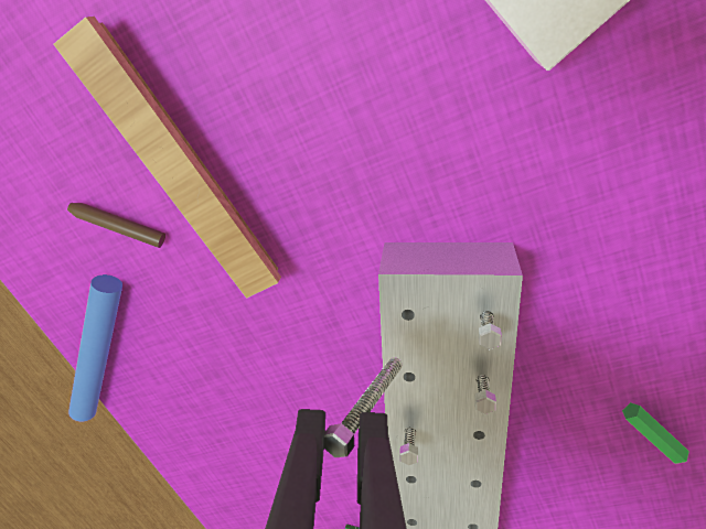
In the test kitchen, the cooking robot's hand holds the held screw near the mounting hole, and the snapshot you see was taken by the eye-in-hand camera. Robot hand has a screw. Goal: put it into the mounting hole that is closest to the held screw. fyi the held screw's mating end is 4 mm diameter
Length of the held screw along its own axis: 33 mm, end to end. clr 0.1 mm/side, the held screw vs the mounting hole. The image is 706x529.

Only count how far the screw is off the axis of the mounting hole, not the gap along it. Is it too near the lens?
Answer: Yes

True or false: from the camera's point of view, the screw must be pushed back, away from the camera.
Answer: True

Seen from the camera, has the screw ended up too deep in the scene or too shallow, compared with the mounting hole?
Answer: Too shallow

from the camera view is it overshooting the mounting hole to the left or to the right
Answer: to the left

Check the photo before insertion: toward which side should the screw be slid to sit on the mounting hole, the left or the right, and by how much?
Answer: The right, 2.2 mm

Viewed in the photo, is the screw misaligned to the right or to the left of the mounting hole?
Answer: Left

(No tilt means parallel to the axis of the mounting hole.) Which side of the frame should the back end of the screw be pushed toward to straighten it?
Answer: Right
